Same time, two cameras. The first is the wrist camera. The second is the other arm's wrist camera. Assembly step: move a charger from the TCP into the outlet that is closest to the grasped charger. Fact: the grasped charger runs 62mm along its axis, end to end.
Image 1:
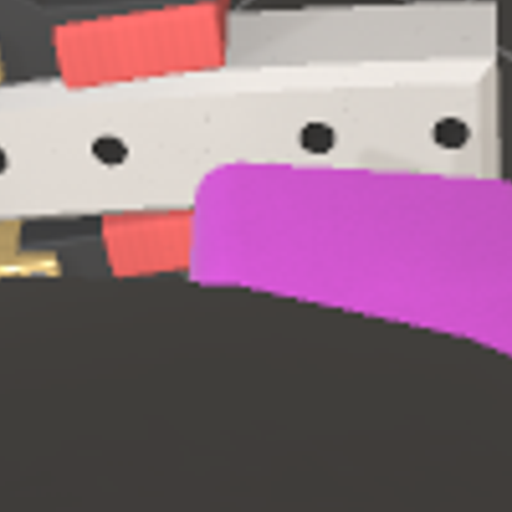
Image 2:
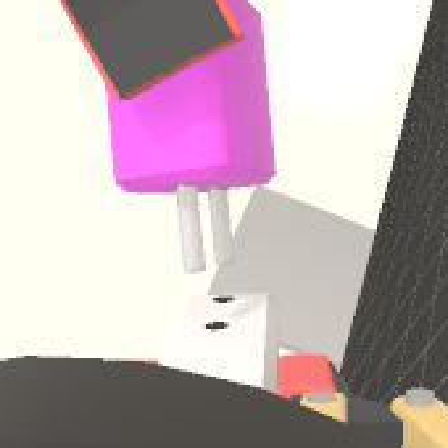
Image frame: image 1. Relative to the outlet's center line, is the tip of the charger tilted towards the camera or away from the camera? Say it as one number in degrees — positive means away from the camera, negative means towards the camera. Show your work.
If it were straight, the charger would be seen about 35° from end-on
It's seen about 30° from end-on
Its back end leans 35 - 30 = 5° towards the camera, so its tip points away from the camera
Final answer: +5
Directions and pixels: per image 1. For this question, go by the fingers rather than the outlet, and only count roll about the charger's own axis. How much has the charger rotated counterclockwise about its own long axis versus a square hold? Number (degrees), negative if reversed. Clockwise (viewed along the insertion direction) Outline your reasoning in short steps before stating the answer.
Across its tip, its midline runs from [255, 173] to [425, 184]
Square in the fingers, that would run from [255, 191] to [426, 167]
So it's rolled about 13° clockwise
Final answer: -13
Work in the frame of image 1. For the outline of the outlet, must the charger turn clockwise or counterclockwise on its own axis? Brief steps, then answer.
Across its tip, its midline runs from [255, 173] to [425, 184]
Matched to the outlet, that would run from [255, 191] to [426, 167]
So it's rolled about 14° clockwise
Final answer: counterclockwise
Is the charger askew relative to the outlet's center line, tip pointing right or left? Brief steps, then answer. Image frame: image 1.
Tip at [341, 179]
30 mm back along its center line: [365, 307]
If it were straight, that would be at [317, 326]
The difference has a component of 45.5 px right
At about 8.67 px/mm, that's 45.5 / 8.67 = 5.2 mm
Its back end leans asin(5.2 / 30) = 10° that way, so its tip points left
Final answer: left
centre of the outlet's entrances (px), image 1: [383, 135]
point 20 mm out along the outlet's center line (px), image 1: [372, 219]
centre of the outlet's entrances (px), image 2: [220, 311]
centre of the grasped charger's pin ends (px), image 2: [211, 267]
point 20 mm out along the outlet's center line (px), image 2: [215, 227]
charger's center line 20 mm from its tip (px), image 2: [201, 177]
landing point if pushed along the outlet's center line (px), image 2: [214, 318]
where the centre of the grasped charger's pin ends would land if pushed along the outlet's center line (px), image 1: [349, 131]
